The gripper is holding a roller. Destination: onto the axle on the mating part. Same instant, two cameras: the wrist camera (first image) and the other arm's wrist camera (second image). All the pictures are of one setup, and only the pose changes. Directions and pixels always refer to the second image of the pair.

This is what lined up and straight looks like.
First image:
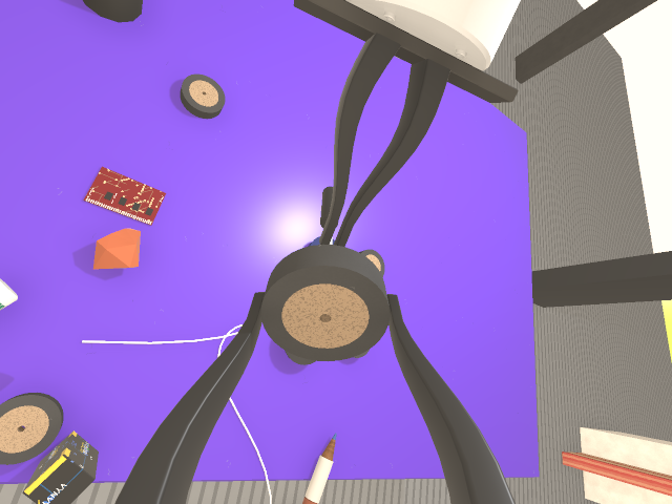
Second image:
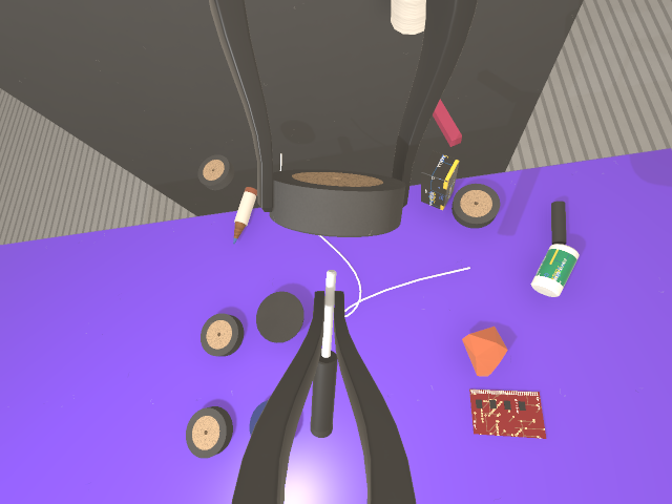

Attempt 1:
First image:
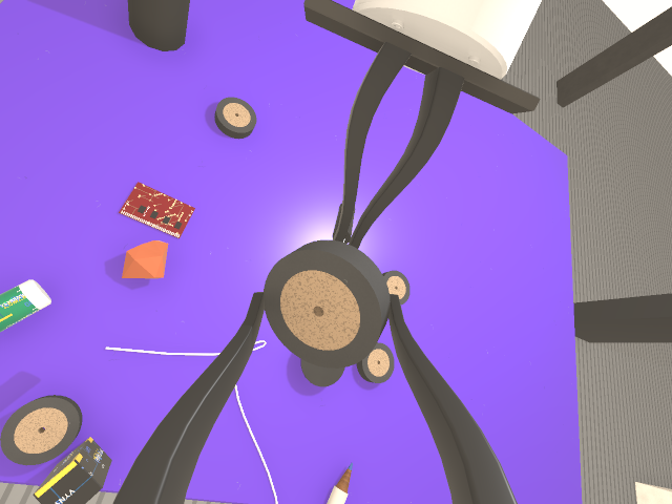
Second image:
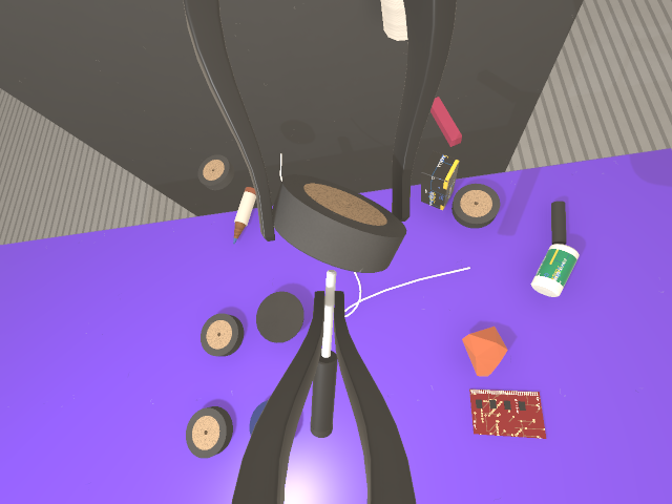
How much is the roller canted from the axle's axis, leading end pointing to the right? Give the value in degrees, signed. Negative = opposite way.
-19
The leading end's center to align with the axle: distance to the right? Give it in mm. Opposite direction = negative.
1.1
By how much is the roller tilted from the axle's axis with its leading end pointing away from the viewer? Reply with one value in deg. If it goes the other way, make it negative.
4
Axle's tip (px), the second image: (331, 270)
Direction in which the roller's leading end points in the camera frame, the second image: [-0.38, 0.84, 0.38]

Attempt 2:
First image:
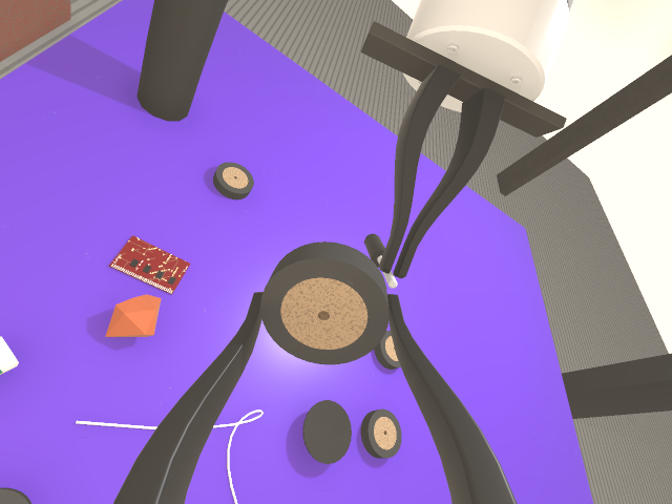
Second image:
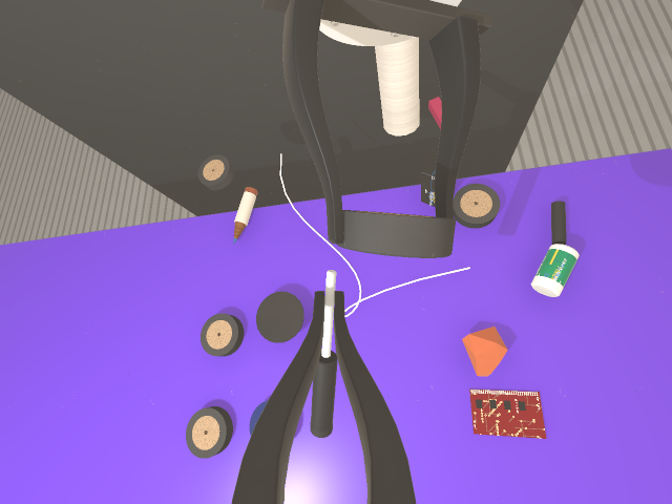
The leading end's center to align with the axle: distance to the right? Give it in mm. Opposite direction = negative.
-26.5
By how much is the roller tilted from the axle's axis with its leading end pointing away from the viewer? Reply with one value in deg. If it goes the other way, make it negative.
-12
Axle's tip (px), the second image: (331, 270)
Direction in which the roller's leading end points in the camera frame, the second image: [-0.07, 0.99, 0.13]

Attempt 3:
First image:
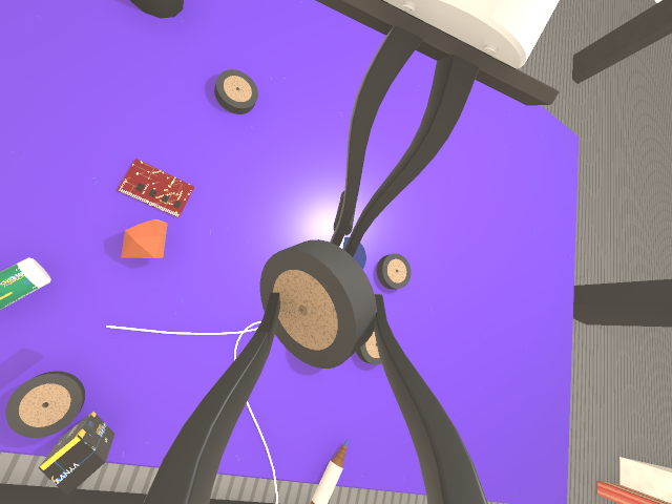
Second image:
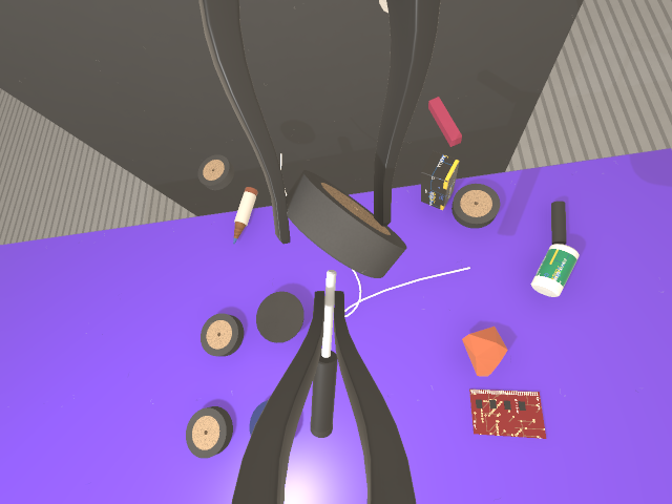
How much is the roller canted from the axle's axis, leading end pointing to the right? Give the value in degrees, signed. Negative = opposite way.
-32
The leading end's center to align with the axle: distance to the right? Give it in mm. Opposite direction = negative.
-0.1
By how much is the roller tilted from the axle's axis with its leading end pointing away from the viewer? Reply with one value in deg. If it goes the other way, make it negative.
-3
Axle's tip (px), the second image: (331, 270)
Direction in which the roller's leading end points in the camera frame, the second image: [-0.59, 0.77, 0.24]
